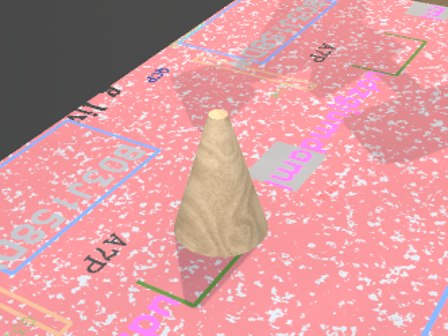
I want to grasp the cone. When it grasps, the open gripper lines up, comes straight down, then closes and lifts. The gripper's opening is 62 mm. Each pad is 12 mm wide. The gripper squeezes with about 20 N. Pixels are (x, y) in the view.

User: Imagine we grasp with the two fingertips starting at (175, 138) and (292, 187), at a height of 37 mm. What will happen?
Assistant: It's held firmly, and lifts cleanly.
